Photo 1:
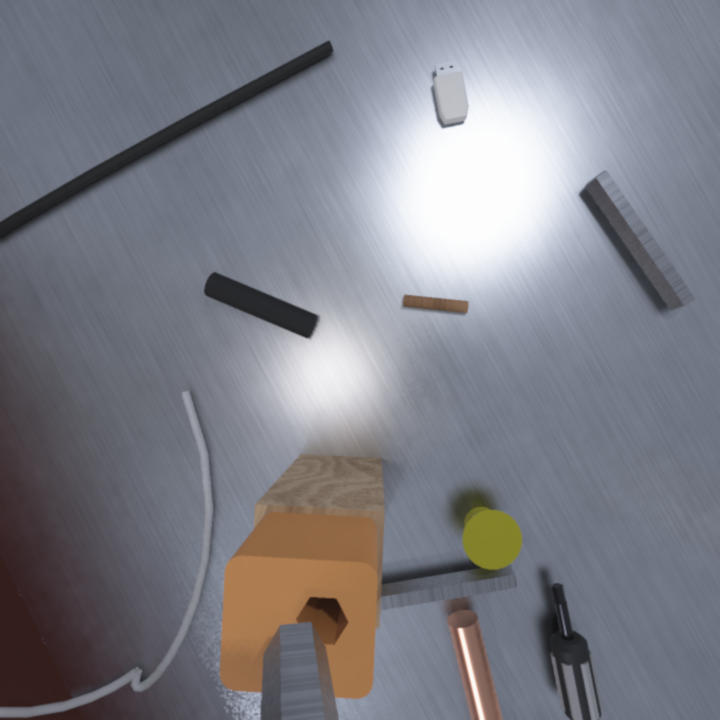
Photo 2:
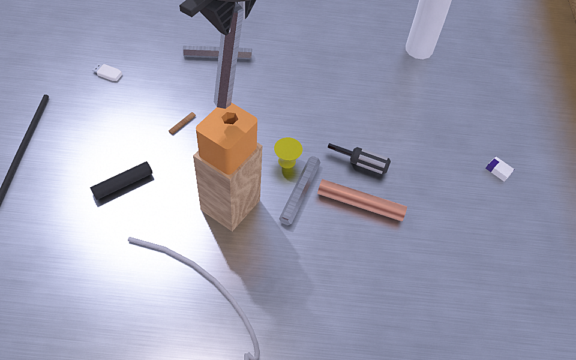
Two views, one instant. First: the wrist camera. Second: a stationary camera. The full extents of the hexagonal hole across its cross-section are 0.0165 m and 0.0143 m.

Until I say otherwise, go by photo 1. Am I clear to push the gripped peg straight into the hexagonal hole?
No. Tilt the gripped peg's tail end 12.5° left and 3.5° away from the camera, pivoting on its leading end. Move the gripped peg 6 mm right and 3 mm away from the camera. Then push it straight in.
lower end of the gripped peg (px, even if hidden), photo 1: [294, 647]
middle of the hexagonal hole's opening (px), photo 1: [322, 620]
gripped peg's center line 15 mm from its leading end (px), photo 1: [297, 688]
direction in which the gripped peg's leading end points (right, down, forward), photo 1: [-0.20, 0.02, 0.98]
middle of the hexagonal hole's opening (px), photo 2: [229, 118]
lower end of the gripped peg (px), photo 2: [222, 104]
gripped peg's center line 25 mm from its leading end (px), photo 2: [224, 82]
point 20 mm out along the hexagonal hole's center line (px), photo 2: [229, 104]
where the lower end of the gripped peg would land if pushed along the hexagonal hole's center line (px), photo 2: [223, 118]
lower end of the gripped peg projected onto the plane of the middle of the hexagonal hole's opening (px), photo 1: [307, 605]
